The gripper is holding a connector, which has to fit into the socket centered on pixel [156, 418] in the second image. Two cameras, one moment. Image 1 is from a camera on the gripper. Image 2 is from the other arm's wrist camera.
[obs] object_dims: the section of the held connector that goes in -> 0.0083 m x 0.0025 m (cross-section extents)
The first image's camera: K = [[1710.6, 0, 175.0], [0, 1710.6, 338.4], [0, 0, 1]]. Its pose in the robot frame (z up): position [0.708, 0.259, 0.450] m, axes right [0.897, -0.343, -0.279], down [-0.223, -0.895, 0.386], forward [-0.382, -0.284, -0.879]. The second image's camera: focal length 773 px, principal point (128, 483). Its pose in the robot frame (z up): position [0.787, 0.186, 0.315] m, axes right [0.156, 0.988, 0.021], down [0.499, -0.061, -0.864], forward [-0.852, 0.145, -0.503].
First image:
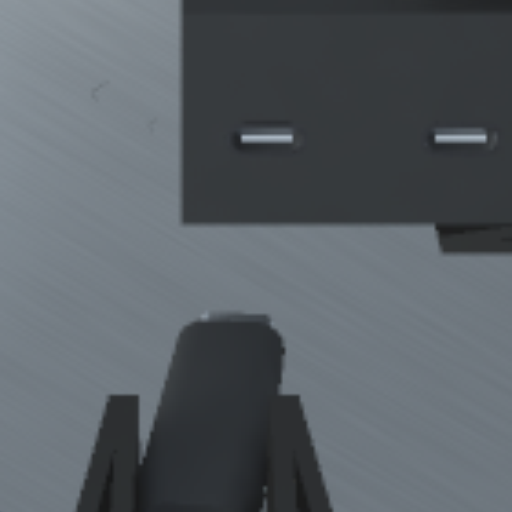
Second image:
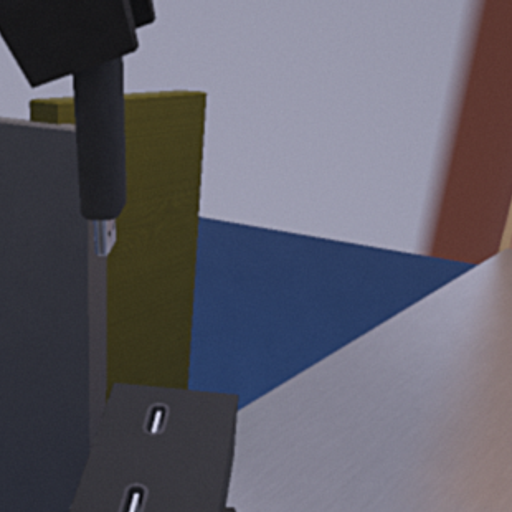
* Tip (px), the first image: (236, 322)
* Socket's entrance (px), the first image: (266, 139)
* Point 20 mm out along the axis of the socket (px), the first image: (272, 190)
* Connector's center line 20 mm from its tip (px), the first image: (219, 402)
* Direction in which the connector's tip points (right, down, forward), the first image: [0.12, -0.41, 0.91]
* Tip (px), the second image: (105, 247)
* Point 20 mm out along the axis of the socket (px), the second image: (154, 340)
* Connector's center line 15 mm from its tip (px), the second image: (102, 163)
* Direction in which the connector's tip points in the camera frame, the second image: [0.02, 0.77, 0.63]
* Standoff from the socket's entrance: 36.5 mm
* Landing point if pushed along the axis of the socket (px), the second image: (116, 401)
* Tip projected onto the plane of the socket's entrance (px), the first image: (231, 211)
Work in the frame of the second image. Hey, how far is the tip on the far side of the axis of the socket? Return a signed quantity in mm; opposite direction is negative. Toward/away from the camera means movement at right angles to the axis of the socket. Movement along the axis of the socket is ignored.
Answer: 6.5
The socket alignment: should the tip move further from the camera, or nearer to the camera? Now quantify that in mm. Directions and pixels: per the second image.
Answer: Nearer, 6.5 mm
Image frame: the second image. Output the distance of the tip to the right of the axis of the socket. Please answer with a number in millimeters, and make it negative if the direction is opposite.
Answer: -8.5
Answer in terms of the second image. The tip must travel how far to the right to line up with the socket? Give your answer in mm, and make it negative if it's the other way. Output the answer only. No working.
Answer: 8.5
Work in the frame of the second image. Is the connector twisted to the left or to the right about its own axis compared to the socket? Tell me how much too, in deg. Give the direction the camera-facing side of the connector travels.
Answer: 0 deg
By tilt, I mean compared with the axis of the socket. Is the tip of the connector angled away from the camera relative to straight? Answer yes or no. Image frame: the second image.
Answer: no
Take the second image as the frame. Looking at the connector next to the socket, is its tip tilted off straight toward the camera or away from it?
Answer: Its tip is tilted off toward the camera.
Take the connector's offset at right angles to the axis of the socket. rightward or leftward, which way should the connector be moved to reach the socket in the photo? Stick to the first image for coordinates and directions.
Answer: rightward
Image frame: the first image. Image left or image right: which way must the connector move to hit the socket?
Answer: Image right
